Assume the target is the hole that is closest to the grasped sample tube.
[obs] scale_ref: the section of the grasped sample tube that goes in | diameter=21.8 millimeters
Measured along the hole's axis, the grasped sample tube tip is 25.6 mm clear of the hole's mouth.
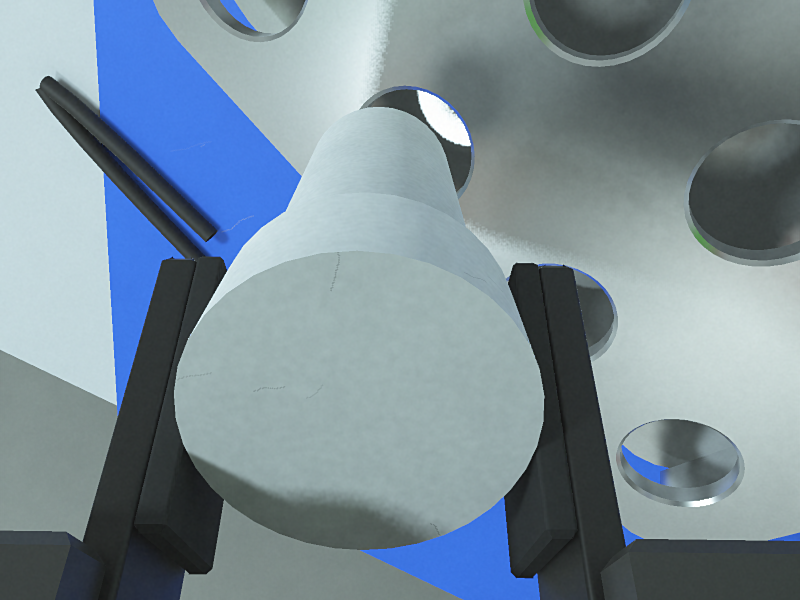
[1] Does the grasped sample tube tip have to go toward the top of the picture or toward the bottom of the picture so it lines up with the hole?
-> Down

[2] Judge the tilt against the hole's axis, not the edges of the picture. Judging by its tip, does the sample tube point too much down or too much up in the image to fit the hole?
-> down

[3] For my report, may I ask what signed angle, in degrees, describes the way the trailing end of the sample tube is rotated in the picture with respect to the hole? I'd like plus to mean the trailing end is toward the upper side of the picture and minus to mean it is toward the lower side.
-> +5.1°

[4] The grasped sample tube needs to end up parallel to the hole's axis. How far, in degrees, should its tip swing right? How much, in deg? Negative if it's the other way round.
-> 19.7

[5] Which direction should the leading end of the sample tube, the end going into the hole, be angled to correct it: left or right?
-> right

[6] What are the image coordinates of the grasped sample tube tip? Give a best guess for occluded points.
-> x=379, y=176

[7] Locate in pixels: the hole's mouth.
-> x=409, y=154

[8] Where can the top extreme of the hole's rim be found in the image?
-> x=410, y=90

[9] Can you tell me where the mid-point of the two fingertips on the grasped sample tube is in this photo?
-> x=370, y=302

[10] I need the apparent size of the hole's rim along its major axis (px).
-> 126 px

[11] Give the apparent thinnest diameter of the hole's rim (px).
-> 112 px

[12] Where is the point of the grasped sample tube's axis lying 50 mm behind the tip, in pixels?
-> x=366, y=336

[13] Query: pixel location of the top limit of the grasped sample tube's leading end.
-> x=378, y=113

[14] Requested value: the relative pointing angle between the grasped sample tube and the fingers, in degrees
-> 28.2 degrees

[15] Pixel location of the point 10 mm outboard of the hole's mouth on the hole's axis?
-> x=392, y=171

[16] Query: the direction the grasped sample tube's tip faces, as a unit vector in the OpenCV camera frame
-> [-0.01, -0.46, 0.89]

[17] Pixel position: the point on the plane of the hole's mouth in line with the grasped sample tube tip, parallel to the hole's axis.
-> x=427, y=130

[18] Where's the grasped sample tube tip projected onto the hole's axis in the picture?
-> x=359, y=203
